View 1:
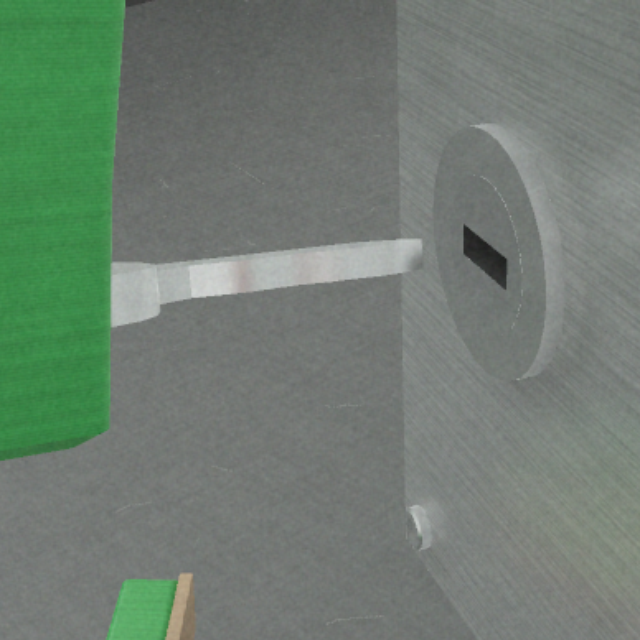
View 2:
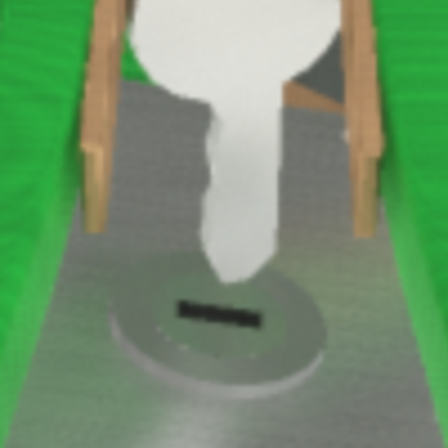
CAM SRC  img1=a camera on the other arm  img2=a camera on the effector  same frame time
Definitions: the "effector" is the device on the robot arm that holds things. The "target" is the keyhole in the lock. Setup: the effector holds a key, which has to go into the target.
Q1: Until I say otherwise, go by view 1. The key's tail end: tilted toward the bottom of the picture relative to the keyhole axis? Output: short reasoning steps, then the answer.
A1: Tip at (414, 253)
20 mm back along its center line: (201, 279)
If it were straight, that would be at (188, 296)
The difference has a component of 14.2 px toward the top of the picture
At about 12.52 px/mm, that's 14.2 / 12.52 = 1.1 mm
Its tail end leans asin(1.1 / 20) = 3° that way, so its tip points toward the bottom of the picture
Answer: No
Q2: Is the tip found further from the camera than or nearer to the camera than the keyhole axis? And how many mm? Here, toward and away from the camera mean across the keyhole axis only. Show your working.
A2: View 1: tip at (414, 253), keyhole at (484, 256)
View 2: tip at (231, 273), keyhole at (219, 314)
Let g be the gap along the axis, d the offset away from view 1's camera, and s the offset downward in view 1
s ≈ -1.4 mm
In view 1 it looks 5.9 mm out along the axis: 0.92 g + 0.4 d = 5.9
In view 2 it looks 0.2 mm across the axis (right is positive): 0.83 d - 0.56 s = 0.2
Solving: g = 6.7 mm, d = -0.7 mm
Answer: Nearer, 0.7 mm
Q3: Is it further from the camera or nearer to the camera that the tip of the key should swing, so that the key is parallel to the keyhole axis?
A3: Nearer
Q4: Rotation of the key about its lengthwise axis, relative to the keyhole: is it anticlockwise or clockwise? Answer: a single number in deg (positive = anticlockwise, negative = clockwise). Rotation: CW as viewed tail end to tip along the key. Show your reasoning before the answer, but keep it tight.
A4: Across its tip, its midline runs from (413, 239) to (415, 268)
Matched to the keyhole, that would run from (416, 240) to (412, 267)
So it's rolled about 19° anticlockwise
Answer: 19
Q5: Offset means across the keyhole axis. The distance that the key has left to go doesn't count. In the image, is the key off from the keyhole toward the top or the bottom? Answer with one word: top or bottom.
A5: top
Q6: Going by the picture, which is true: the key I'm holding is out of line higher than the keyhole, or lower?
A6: higher
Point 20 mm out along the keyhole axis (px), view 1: (267, 298)
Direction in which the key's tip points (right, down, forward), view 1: [0.87, -0.16, 0.46]
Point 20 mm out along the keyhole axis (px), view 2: (257, 157)
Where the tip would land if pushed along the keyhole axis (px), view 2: (219, 323)
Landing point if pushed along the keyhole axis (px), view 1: (485, 240)
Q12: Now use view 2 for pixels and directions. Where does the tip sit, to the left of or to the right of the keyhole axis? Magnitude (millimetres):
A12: Right, 0.2 mm
